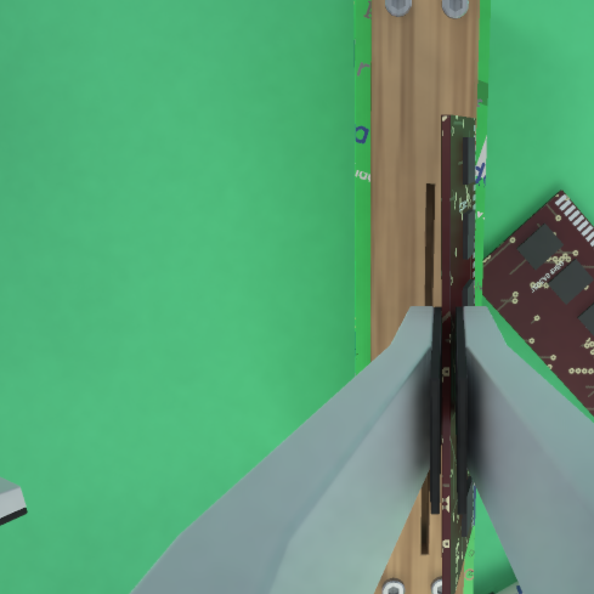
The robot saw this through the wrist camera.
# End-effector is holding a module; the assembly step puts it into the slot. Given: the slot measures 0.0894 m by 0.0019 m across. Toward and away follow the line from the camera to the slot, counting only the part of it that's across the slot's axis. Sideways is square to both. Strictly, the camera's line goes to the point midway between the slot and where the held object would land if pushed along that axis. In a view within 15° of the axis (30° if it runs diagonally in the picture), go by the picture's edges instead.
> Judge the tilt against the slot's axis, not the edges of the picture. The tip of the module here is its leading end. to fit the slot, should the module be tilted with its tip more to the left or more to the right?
left
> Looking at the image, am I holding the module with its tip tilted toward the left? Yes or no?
No
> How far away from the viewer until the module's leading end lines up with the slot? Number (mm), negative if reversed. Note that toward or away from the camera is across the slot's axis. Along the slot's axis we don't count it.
10.4
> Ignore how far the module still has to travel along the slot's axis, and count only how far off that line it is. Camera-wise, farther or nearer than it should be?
Nearer
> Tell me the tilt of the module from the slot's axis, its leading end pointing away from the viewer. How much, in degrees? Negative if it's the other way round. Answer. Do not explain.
6.6
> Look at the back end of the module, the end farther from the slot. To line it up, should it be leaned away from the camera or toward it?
Away
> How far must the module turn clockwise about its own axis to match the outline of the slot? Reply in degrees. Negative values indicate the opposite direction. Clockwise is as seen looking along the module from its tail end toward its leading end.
1.3
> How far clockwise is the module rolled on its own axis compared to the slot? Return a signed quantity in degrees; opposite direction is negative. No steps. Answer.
-1.3
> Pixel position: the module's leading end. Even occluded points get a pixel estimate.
[471, 330]
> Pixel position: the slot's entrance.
[427, 378]
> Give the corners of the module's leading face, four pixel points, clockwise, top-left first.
[468, 129], [475, 129], [473, 514], [466, 513]
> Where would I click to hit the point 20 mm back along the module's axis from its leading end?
[458, 352]
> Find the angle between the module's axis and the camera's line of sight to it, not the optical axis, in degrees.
14.4
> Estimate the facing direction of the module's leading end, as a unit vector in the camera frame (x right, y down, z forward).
[0.14, -0.19, 0.97]
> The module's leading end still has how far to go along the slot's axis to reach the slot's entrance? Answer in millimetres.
12.5 mm
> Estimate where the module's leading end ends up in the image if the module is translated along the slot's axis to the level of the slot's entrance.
[463, 316]
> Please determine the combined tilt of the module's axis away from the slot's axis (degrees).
14.5
